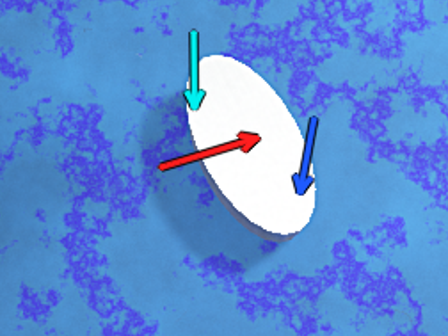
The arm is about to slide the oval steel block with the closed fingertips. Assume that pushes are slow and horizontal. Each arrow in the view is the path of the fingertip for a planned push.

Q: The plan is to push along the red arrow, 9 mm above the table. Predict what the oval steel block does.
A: It slides, and turns clockwise by about 35° (seen from above).
